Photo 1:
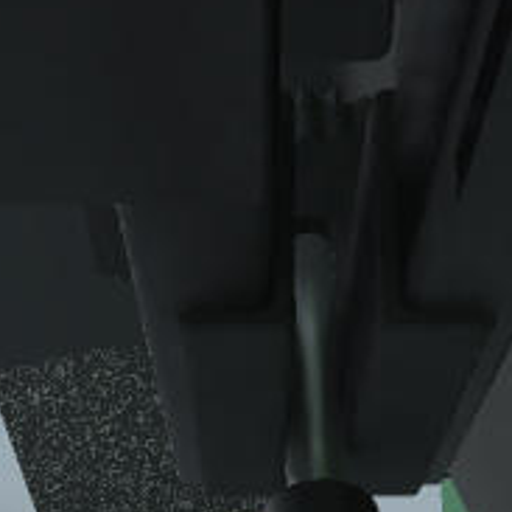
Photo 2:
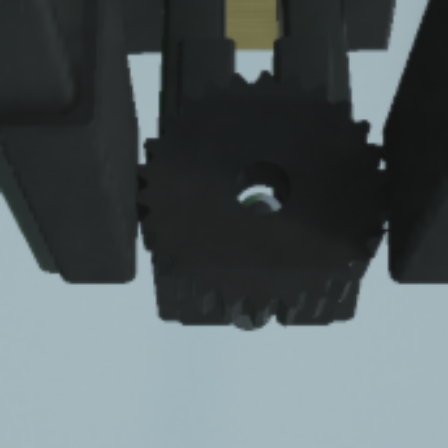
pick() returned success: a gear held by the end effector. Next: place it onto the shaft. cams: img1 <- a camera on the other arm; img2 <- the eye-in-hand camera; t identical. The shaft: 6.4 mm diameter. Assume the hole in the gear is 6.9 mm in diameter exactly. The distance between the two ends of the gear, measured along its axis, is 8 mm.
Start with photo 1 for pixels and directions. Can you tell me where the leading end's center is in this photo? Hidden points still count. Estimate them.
[307, 236]

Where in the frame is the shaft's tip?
[307, 249]

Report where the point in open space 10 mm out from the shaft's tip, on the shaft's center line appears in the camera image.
[305, 204]

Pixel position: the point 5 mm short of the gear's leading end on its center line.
[305, 208]

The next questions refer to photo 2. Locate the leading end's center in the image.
[260, 210]

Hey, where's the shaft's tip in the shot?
[259, 214]

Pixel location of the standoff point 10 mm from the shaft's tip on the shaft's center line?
[261, 198]

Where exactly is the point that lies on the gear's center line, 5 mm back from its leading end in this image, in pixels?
[262, 195]

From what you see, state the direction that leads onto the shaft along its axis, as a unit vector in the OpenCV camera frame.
[0.04, 0.10, 0.99]

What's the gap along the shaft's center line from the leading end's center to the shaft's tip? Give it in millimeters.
3 mm

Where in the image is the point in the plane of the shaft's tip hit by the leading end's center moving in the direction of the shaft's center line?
[260, 214]

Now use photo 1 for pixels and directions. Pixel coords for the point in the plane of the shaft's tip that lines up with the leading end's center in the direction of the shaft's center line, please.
[307, 249]

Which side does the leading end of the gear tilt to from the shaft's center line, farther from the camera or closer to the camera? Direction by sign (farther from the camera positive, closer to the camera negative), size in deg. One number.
10

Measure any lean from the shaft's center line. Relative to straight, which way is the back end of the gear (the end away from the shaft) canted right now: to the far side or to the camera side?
Camera side

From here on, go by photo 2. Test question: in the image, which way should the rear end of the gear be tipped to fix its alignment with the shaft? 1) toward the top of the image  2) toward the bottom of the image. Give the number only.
2

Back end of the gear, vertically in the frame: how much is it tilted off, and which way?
10°, up
